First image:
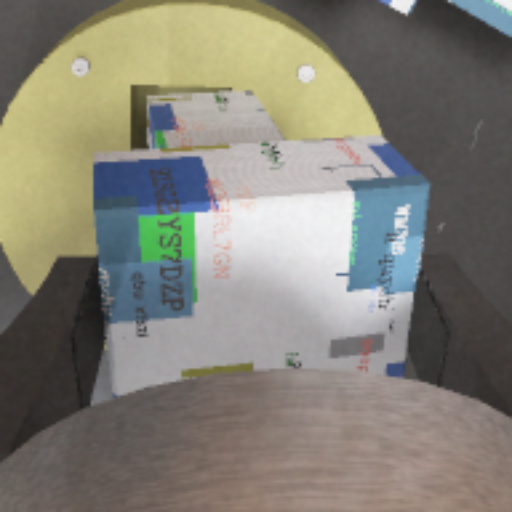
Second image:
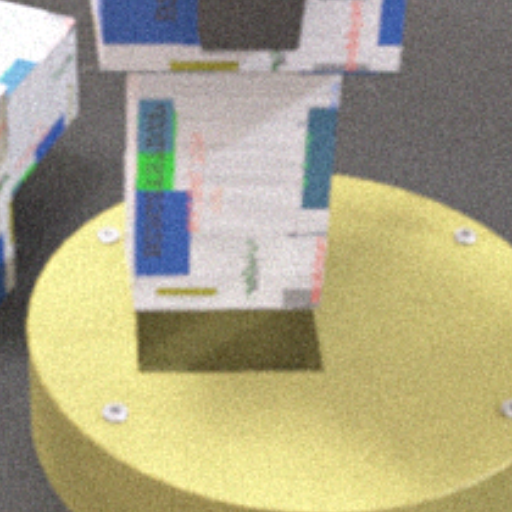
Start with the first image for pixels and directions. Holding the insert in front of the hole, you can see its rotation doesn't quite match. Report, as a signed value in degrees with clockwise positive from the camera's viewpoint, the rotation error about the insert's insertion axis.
-2.4 degrees
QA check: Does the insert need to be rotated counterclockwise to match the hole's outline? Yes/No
No
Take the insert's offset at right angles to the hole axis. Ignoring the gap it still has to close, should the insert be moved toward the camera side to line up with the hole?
No
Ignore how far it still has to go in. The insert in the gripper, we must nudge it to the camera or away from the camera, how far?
Away from the camera, 1.6 mm.
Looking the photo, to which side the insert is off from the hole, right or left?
Right
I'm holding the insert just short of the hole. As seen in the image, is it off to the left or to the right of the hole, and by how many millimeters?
To the right, 5.5 mm
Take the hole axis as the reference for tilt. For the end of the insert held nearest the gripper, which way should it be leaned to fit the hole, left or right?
left
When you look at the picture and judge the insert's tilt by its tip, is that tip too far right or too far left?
The tip is too far left.
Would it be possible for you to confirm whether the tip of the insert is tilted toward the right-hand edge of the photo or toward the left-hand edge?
It is tilted toward the left-hand edge.
